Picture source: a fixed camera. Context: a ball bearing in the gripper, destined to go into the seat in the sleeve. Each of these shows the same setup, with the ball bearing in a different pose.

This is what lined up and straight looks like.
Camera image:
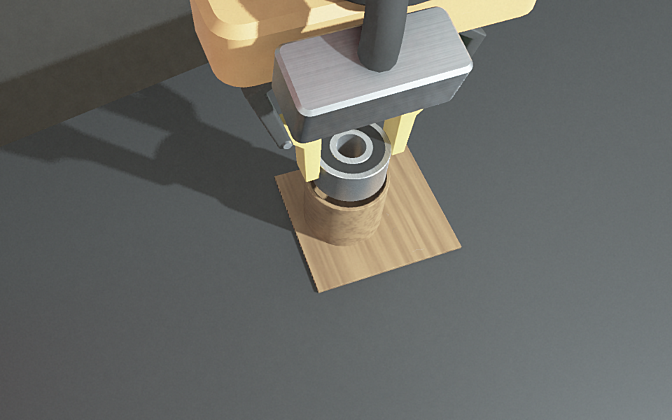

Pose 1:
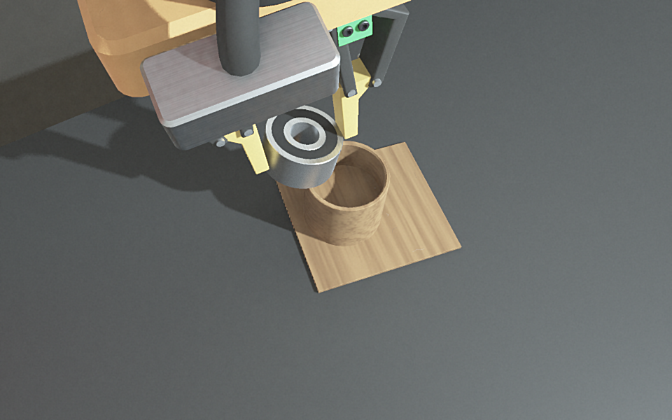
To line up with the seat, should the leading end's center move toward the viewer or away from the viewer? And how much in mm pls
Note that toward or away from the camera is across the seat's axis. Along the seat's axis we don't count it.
5.7 mm toward
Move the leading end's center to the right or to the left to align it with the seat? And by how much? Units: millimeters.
31.1 mm right

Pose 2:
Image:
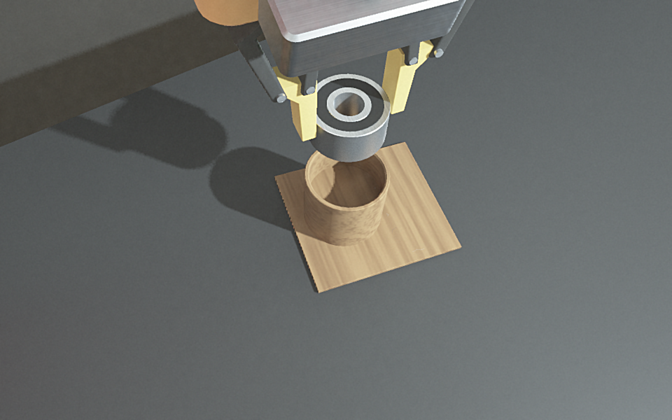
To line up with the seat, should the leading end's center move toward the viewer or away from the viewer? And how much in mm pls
12.7 mm toward
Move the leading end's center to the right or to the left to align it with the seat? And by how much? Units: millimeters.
3.9 mm right
